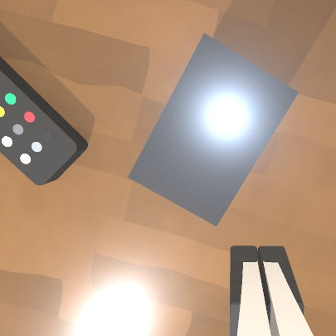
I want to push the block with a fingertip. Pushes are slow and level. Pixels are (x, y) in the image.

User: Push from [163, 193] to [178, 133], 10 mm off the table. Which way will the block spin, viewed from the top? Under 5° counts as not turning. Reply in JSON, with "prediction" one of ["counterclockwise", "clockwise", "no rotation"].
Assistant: {"prediction": "clockwise"}
